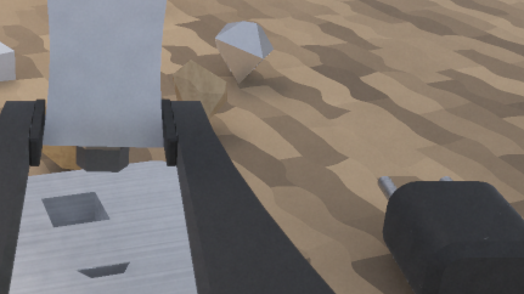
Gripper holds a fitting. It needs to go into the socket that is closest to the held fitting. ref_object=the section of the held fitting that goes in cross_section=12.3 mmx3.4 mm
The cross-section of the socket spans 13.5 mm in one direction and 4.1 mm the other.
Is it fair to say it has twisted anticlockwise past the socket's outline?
No
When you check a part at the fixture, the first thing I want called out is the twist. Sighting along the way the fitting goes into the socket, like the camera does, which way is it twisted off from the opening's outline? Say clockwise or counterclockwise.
clockwise
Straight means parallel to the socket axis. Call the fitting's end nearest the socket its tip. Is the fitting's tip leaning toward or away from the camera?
It's leaning toward the camera.
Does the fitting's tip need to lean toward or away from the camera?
It needs to lean away from the camera.
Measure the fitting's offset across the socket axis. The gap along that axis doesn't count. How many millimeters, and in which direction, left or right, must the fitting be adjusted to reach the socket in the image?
1 mm, right
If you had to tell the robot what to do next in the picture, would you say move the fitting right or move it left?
I'd say move it right.
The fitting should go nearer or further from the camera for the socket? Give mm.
Nearer, 3 mm.
